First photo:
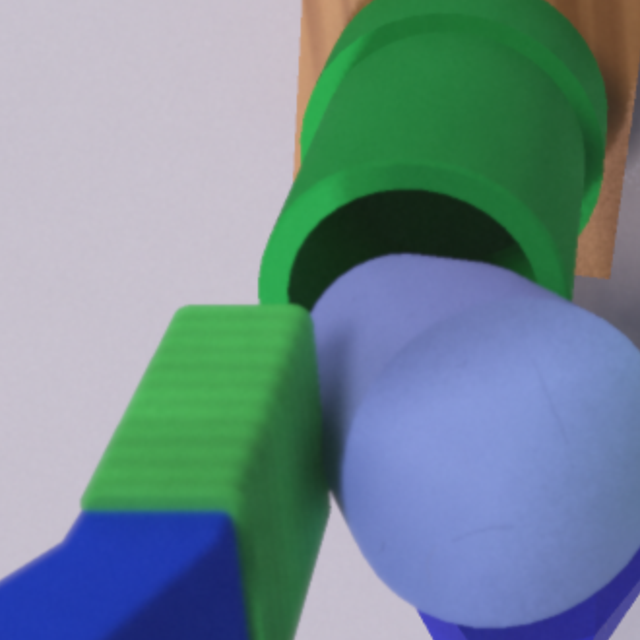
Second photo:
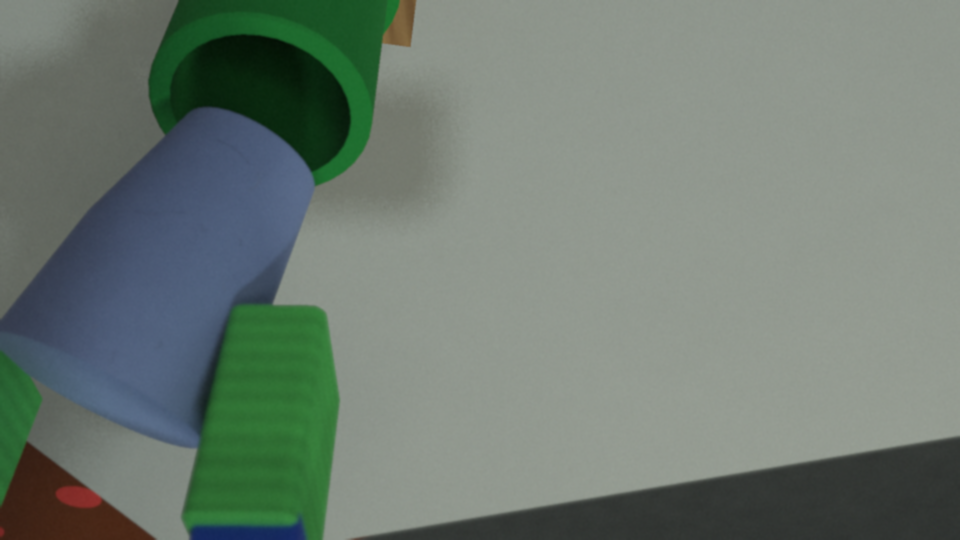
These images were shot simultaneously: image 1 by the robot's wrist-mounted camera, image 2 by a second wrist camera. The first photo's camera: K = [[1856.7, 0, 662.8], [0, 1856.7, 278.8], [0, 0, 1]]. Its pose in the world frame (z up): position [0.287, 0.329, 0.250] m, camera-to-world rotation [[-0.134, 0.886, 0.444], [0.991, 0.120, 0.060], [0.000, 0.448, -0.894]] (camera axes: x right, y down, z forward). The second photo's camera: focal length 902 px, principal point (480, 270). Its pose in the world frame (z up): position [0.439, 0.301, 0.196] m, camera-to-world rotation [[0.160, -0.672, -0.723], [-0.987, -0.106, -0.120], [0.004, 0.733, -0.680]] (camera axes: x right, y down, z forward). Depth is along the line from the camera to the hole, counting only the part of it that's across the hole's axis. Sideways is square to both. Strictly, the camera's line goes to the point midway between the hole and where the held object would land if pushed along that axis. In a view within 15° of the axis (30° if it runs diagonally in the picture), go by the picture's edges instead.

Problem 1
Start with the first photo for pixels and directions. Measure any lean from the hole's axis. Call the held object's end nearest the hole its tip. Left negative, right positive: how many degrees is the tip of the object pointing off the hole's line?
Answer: -17°
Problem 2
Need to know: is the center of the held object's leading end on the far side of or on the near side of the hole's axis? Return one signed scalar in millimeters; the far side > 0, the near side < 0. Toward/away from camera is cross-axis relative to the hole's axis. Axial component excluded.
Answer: 0.0
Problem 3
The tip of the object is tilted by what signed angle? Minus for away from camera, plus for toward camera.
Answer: -19°
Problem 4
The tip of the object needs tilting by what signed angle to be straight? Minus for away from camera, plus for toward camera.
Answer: +19°
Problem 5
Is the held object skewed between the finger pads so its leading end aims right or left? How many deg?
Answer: left, 21°
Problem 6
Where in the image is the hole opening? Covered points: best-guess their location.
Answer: (414, 304)
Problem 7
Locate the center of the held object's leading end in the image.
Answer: (401, 353)
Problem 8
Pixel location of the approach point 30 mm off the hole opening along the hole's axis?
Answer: (366, 489)
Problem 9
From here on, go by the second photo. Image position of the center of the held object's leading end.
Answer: (249, 157)
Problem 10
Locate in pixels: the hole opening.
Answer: (261, 111)
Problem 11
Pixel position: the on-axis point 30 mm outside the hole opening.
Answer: (215, 288)
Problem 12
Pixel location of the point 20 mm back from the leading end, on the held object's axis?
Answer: (161, 295)
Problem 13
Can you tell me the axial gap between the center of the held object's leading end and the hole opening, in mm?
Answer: 9.0 mm
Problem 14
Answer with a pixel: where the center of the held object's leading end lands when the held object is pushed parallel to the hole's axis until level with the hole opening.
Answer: (261, 111)
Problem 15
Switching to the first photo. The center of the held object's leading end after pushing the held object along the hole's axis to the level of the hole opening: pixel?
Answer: (414, 304)
